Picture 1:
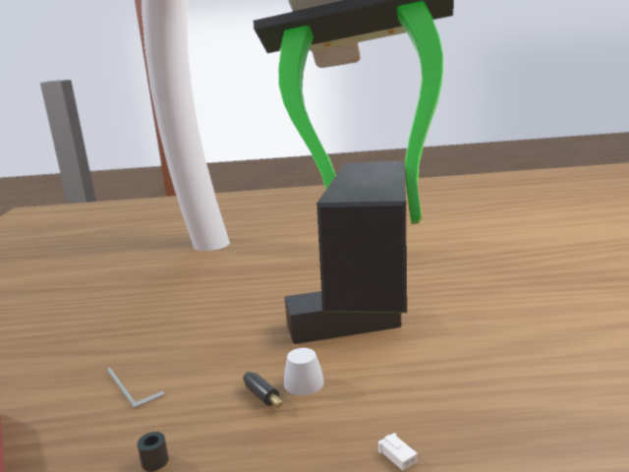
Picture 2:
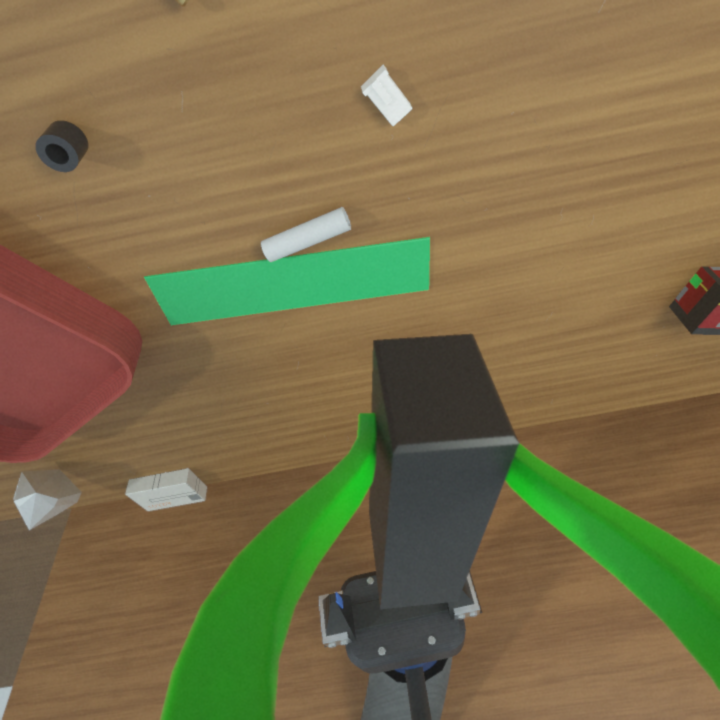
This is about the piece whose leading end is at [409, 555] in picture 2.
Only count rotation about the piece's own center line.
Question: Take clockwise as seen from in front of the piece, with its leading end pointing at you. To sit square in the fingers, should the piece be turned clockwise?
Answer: no
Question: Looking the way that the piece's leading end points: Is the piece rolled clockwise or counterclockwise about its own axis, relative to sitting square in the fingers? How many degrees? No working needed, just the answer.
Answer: counterclockwise, 7°
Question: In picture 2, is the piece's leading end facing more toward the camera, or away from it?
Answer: away
